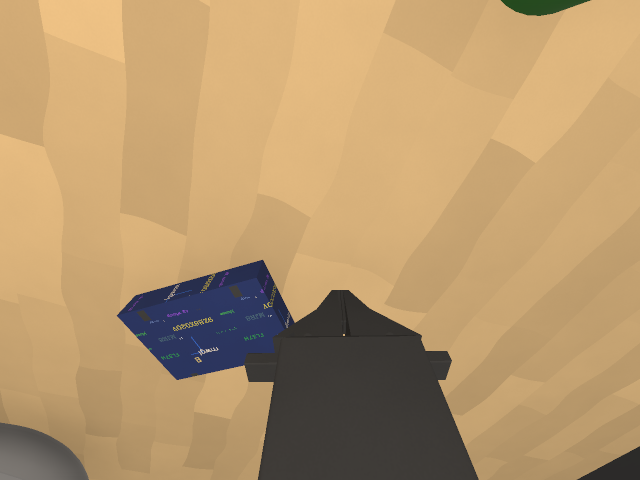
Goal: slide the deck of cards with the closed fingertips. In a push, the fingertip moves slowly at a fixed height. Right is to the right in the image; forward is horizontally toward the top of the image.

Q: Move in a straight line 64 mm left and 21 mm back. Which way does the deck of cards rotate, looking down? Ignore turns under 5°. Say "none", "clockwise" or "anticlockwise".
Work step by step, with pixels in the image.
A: The push goes from (339, 295) to (242, 320).
In the image, it goes mostly left.
The center of mass is at (216, 324).
The push's line passes through the center of mass.
Pushing left, through the center of mass, slides it with almost no turn.
Answer: none
